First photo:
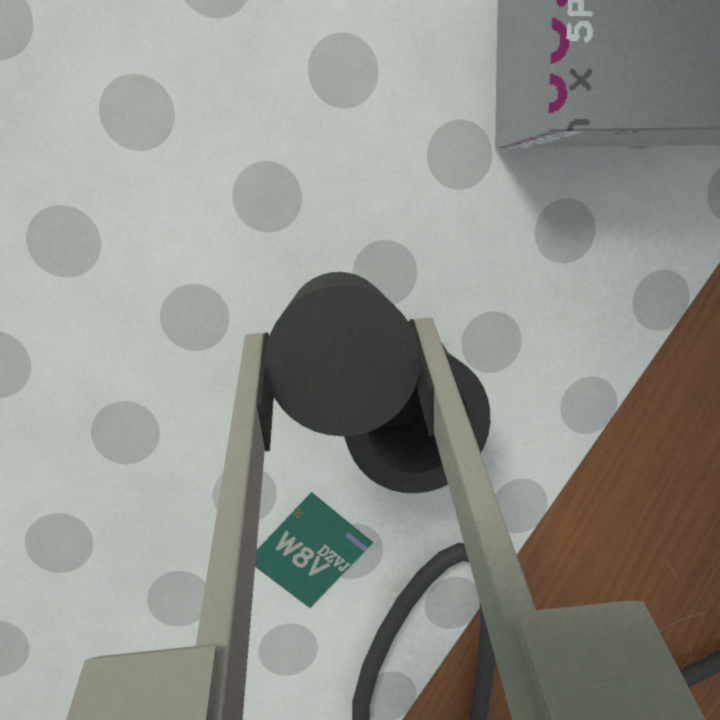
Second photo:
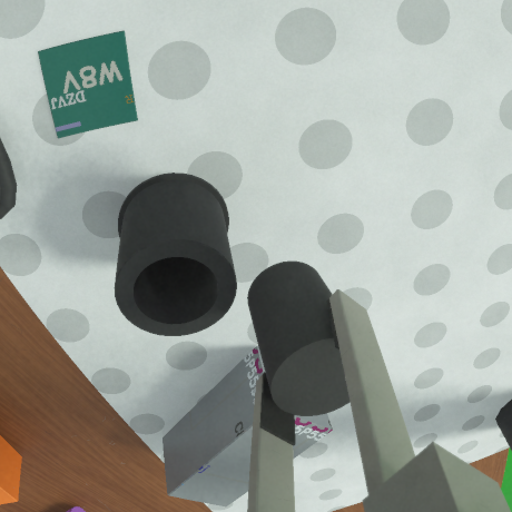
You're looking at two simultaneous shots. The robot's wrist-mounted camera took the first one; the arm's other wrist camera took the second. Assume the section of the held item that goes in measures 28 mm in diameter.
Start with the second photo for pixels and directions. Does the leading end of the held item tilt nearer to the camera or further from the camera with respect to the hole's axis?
further
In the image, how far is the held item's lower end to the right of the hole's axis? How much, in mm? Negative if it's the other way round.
+35.7
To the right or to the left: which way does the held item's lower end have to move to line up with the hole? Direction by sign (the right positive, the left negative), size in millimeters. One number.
-35.7
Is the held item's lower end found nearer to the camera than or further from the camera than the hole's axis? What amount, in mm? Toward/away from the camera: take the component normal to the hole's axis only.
further, 6.9 mm
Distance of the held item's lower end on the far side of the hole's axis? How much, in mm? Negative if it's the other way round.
+6.9
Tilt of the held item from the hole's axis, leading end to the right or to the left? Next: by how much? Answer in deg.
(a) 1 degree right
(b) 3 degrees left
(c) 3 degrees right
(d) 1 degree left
b
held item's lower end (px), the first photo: (338, 323)
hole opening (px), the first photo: (419, 424)
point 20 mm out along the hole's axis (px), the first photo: (437, 449)
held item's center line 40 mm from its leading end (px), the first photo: (342, 361)
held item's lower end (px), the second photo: (285, 294)
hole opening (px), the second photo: (175, 292)
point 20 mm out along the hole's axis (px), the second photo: (178, 334)
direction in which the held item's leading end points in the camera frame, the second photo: [-0.31, -0.66, 0.68]
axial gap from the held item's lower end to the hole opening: 4.1 mm
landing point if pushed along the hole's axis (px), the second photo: (283, 287)
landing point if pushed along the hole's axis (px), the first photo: (337, 321)
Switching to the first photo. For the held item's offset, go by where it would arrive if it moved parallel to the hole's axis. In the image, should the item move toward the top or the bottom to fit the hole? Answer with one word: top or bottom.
bottom
